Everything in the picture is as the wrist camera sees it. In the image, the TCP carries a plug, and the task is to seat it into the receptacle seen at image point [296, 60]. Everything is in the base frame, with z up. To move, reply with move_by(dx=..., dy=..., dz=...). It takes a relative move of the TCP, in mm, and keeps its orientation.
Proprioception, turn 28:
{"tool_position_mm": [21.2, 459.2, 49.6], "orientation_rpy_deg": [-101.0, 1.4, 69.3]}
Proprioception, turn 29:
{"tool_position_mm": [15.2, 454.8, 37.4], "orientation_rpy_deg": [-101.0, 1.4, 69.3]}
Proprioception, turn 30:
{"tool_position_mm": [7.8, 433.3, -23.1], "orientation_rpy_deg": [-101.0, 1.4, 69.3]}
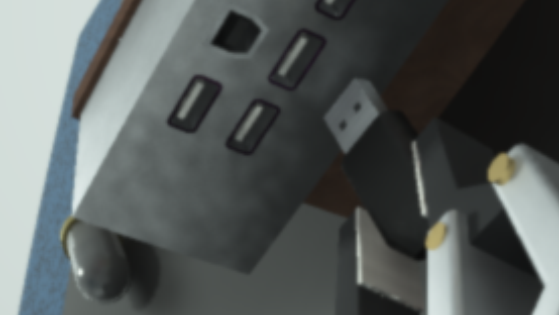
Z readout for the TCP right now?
-23.1

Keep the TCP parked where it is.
move_by(dx=0.0, dy=0.0, dz=0.0)

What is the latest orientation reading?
[-101.0, 1.4, 69.3]
